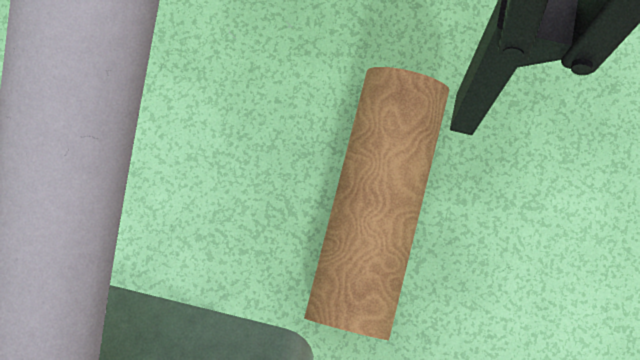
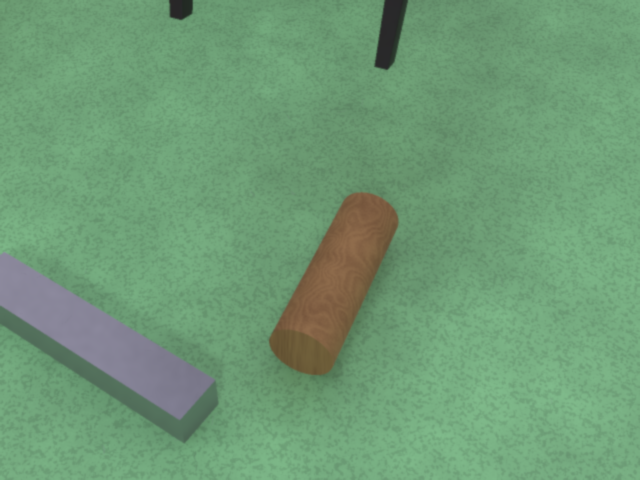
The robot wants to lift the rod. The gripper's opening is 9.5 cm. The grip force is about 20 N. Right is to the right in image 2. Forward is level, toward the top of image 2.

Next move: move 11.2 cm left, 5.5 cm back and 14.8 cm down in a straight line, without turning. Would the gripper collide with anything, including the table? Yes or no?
Yes
